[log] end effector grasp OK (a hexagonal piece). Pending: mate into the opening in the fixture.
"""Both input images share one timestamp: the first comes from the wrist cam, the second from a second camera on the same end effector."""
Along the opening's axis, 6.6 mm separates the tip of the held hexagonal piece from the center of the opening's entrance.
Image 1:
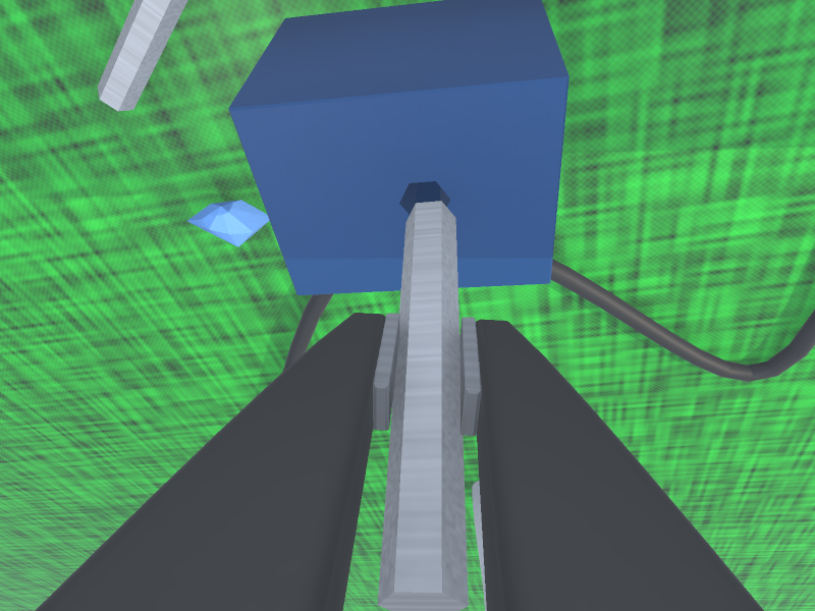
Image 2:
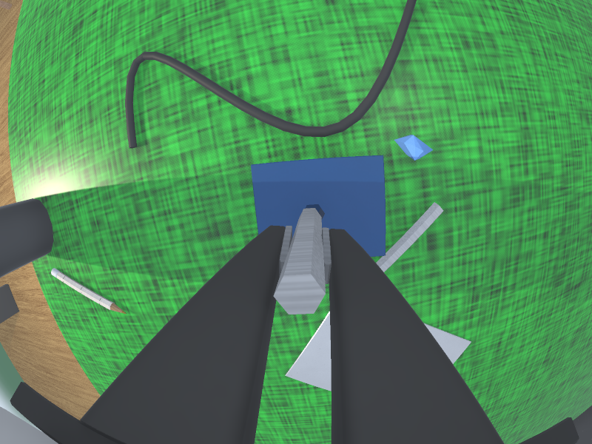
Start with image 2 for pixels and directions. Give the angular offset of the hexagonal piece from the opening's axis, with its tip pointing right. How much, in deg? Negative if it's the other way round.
1

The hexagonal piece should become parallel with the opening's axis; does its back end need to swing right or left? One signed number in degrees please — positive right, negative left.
1

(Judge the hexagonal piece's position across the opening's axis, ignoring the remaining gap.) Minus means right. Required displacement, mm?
-1.4 mm

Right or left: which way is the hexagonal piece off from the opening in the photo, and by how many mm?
Left, 1.4 mm

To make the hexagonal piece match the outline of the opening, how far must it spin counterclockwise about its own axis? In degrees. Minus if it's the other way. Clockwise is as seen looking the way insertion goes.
-1

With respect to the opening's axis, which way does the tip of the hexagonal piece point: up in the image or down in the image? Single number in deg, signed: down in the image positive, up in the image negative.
0

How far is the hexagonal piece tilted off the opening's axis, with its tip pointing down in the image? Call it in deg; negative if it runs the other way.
0
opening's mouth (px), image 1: (424, 201)
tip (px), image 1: (430, 219)
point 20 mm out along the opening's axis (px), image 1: (421, 265)
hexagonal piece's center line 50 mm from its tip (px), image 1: (425, 445)
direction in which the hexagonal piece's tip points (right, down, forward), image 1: [0.04, -0.71, 0.70]
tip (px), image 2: (310, 217)
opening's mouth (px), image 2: (313, 214)
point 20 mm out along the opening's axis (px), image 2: (313, 224)
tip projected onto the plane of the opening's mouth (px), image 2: (310, 214)
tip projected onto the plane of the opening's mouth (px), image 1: (431, 200)

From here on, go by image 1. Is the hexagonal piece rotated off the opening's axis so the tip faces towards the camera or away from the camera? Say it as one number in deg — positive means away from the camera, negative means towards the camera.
0

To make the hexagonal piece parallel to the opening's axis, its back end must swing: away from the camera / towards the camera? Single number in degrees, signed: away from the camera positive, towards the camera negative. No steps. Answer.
0
